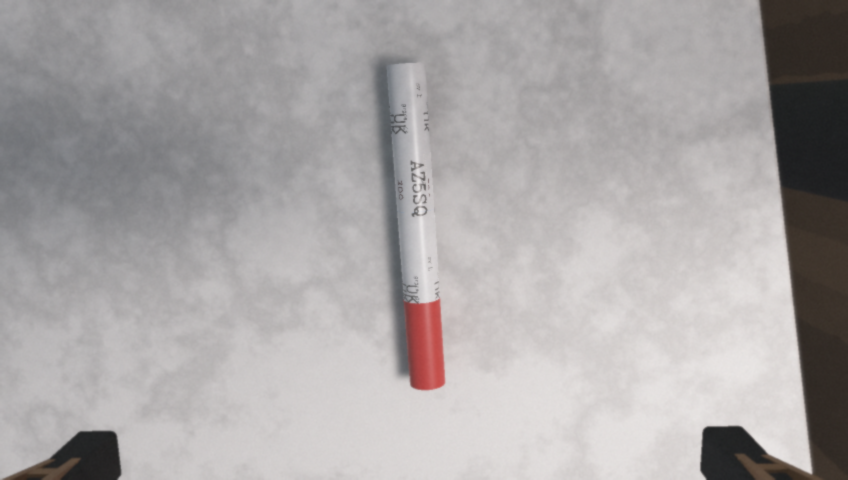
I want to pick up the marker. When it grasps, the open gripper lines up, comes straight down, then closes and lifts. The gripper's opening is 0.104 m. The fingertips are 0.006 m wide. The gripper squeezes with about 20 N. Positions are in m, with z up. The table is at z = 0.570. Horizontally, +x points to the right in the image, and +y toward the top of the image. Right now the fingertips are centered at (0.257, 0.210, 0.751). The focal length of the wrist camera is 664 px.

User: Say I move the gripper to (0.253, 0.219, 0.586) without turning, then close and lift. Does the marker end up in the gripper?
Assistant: No
